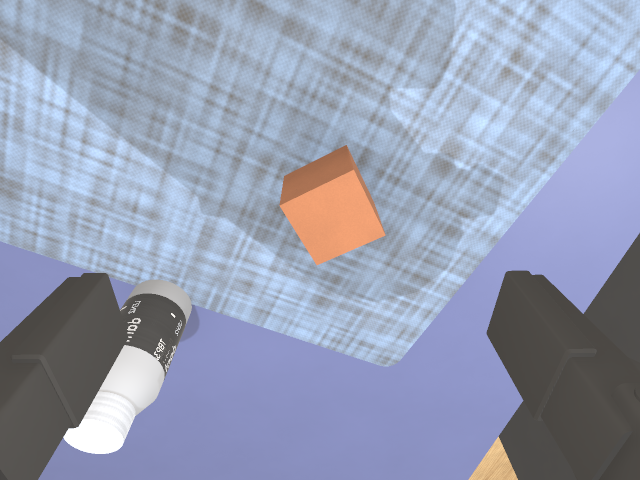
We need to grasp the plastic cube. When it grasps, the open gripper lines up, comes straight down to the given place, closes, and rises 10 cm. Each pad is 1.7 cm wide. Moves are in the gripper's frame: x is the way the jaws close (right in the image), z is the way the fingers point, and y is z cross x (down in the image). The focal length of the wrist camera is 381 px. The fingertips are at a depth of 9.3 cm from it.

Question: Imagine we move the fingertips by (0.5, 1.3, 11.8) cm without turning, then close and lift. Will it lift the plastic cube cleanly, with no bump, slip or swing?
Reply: Yes
